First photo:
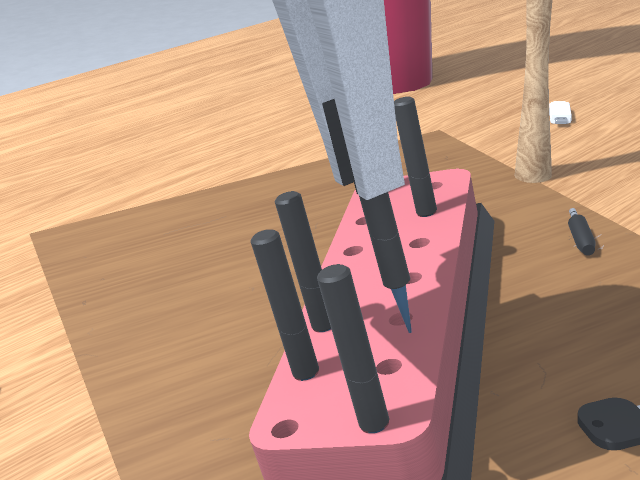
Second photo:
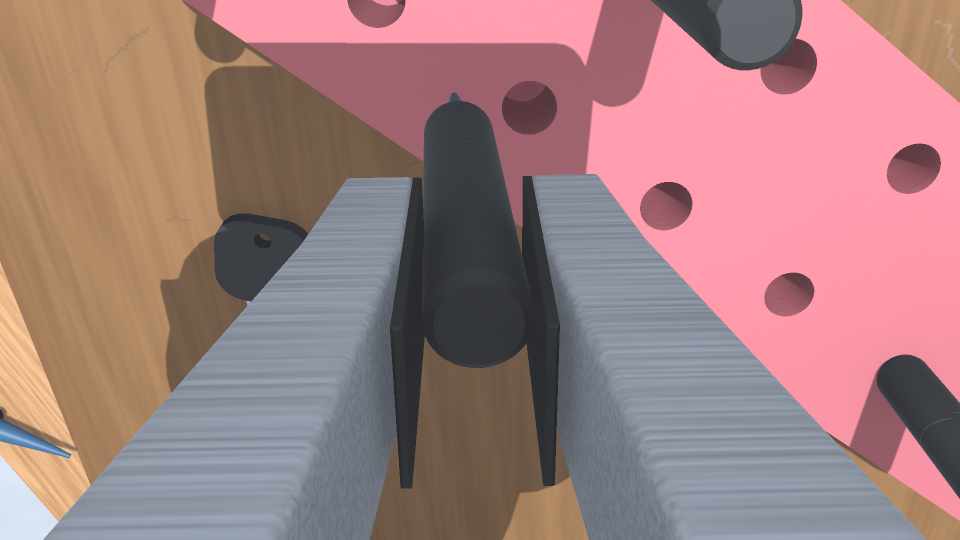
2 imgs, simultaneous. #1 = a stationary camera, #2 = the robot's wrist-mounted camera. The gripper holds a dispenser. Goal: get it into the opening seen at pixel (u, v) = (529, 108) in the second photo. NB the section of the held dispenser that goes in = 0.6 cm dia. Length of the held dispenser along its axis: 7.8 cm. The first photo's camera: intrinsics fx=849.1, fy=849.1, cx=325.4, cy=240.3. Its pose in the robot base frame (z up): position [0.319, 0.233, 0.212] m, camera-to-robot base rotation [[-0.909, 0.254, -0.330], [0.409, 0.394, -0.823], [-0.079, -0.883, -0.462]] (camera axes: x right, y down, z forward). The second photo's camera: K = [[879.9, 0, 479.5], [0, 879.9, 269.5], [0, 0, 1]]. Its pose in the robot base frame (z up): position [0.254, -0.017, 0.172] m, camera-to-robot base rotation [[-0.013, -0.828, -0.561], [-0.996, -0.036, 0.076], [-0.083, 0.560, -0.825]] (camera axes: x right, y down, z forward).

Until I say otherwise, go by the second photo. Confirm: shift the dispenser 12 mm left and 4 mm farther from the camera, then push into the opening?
Not yet. That move goes the wrong way. Swing the dispenser's rear end 2 degrees left, pivoting on its tip. Shift the dispenser 12 mm right and 4 mm farther from the camera. Then guide it straight in.
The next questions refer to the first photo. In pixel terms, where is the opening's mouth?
(400, 318)
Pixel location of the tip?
(410, 332)
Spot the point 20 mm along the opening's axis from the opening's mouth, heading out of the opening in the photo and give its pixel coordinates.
(389, 274)
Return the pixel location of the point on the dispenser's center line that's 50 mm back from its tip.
(378, 211)
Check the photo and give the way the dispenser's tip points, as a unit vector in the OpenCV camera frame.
[0.26, 0.88, 0.39]
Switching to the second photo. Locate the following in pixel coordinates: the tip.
(454, 95)
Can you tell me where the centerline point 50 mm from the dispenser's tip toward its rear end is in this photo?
(466, 207)
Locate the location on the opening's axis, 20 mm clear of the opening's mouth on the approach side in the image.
(538, 145)
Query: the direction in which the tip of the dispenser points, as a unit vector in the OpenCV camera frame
[-0.05, -0.44, 0.90]
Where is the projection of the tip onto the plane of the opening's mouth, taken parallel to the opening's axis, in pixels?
(454, 94)
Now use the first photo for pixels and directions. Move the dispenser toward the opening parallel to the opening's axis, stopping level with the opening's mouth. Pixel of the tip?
(410, 334)
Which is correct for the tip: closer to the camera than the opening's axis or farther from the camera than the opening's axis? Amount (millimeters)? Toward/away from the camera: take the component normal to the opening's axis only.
Closer, 13 mm
